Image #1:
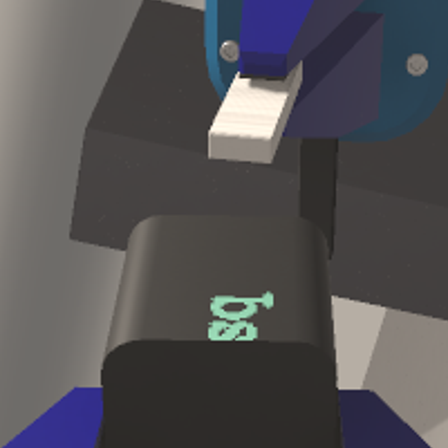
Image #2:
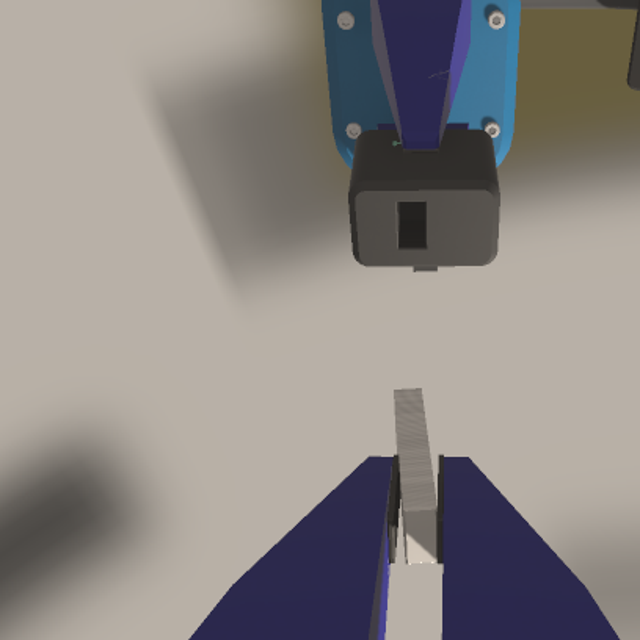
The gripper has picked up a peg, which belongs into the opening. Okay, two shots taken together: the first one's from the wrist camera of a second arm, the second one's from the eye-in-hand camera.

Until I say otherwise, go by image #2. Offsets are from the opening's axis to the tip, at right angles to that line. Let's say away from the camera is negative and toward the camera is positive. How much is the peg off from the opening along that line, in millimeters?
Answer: -1.1 mm

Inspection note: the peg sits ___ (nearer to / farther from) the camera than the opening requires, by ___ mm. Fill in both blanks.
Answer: Farther from, 1.1 mm

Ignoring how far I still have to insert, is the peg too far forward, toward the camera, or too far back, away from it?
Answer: It's too far back.

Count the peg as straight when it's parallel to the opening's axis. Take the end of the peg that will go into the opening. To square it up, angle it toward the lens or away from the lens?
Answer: Toward the lens

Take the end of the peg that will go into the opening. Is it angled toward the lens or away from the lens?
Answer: Away from the lens

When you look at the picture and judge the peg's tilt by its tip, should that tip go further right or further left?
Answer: The tip should go further right.

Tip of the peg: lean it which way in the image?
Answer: Right

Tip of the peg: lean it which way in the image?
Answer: Right
